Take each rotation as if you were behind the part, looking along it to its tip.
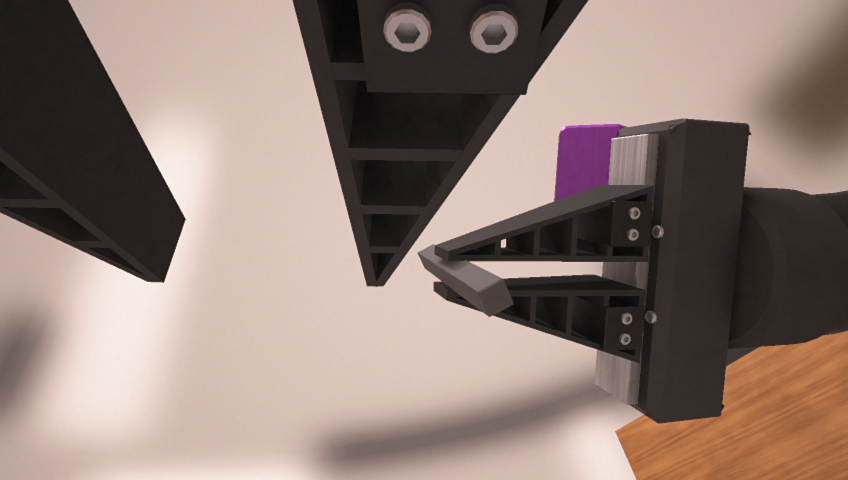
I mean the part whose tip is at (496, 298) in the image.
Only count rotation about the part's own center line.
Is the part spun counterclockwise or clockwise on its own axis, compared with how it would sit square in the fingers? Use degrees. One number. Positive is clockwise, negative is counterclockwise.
27

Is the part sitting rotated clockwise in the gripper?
yes
